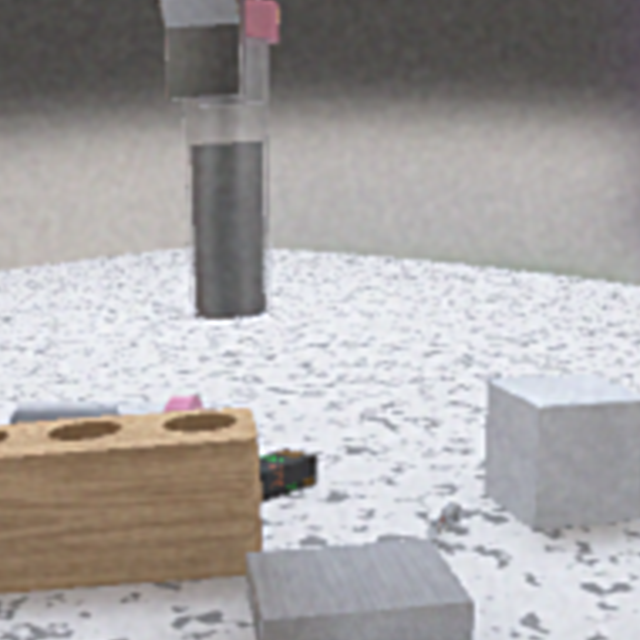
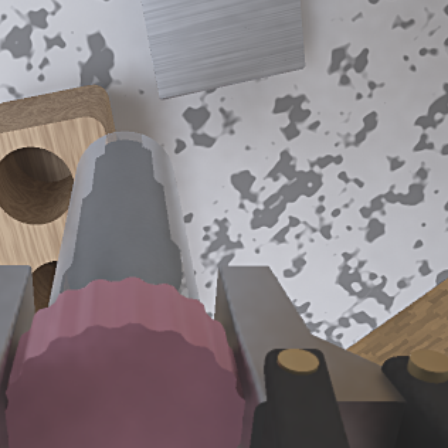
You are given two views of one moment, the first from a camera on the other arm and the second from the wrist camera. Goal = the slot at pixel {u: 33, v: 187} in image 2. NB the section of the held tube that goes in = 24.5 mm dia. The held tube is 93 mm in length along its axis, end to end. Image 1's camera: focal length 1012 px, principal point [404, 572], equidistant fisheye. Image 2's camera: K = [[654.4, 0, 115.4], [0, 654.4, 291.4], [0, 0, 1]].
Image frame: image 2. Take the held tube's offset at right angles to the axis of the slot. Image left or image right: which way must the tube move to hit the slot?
Image left
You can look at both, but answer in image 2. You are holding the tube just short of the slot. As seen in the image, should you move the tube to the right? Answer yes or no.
No
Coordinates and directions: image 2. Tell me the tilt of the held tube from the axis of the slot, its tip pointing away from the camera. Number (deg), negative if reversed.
0
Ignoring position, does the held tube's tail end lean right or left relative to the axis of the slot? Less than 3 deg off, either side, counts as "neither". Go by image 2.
neither
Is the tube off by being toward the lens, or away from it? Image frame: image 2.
Toward the lens, 22.9 mm.
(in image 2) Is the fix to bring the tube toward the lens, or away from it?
Away from the lens, 22.9 mm.
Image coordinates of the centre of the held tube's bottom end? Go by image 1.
[231, 314]
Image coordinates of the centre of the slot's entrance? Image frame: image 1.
[200, 422]
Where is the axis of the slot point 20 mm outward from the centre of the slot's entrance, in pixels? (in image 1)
[197, 364]
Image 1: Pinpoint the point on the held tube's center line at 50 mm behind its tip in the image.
[226, 147]
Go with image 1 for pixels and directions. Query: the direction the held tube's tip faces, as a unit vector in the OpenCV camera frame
[0.00, 0.92, 0.39]
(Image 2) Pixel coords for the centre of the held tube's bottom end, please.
[124, 179]
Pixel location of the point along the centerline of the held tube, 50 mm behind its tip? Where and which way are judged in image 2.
[124, 271]
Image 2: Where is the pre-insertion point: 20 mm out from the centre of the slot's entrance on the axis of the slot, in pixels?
[25, 210]
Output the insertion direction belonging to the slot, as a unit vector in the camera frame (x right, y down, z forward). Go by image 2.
[0.01, -0.49, 0.87]
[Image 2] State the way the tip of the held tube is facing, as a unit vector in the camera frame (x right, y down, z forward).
[0.01, -0.49, 0.87]
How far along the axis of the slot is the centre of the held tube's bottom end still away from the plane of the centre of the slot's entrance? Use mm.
40.8 mm
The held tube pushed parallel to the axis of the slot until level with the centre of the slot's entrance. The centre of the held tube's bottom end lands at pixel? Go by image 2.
[125, 134]
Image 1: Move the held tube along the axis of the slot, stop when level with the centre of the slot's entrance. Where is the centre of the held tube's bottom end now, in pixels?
[236, 444]
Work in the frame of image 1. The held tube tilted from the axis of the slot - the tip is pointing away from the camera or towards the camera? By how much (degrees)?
0 deg
